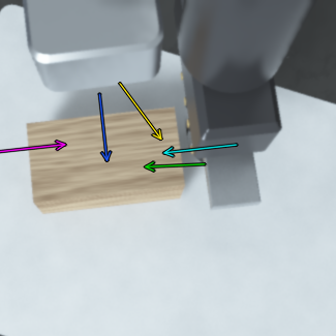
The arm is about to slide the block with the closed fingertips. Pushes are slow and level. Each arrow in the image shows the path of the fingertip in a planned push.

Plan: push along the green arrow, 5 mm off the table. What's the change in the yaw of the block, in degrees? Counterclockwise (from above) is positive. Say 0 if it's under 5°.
0

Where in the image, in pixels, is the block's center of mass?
[106, 162]

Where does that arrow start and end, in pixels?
From [204, 164] to [145, 166]
